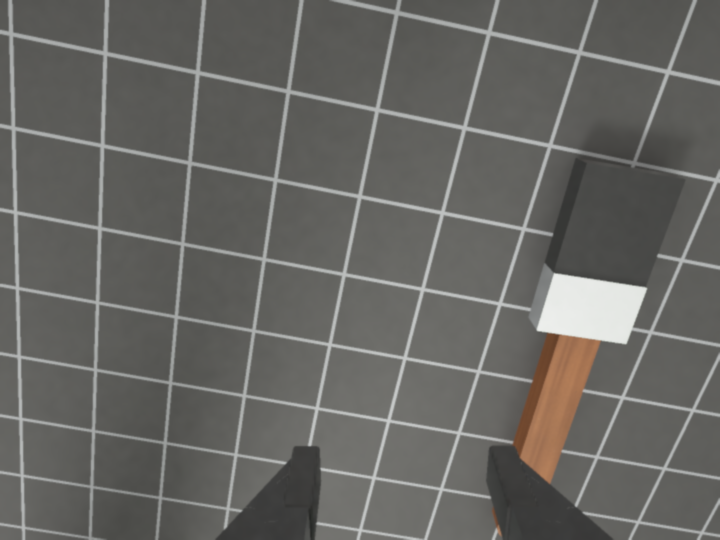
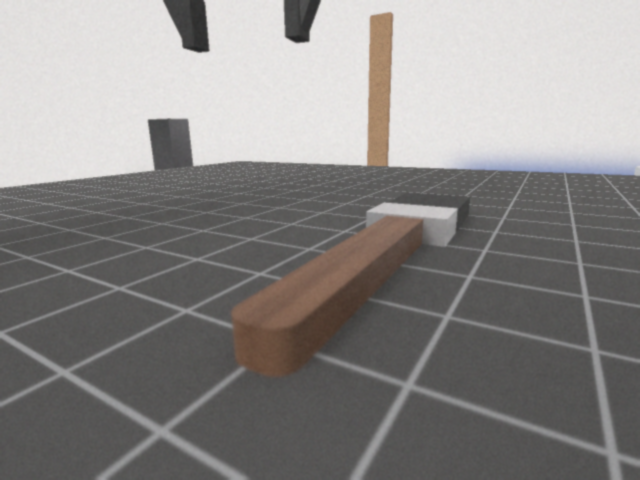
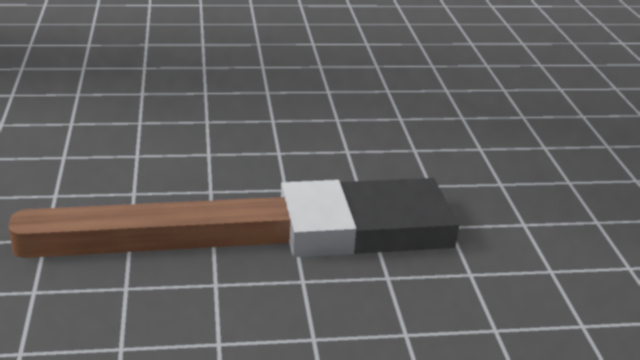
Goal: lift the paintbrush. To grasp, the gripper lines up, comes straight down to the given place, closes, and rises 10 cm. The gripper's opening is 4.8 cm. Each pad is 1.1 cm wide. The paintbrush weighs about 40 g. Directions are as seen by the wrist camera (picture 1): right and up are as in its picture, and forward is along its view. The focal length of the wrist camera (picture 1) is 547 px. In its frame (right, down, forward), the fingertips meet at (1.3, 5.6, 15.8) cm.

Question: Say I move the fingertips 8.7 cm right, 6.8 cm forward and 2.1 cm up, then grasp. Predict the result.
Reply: The fingers miss it, and close on air.

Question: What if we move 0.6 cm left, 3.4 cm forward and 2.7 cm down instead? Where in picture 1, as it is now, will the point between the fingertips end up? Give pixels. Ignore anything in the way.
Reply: (379, 505)

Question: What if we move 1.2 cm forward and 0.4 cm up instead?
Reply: (400, 435)

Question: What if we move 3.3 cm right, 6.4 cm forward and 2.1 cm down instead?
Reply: (473, 459)

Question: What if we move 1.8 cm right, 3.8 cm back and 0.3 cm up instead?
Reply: (501, 510)

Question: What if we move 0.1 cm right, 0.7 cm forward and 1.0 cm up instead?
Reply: (404, 423)

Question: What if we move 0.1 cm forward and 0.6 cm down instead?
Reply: (403, 484)

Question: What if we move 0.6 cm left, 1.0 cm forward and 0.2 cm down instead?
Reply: (382, 459)
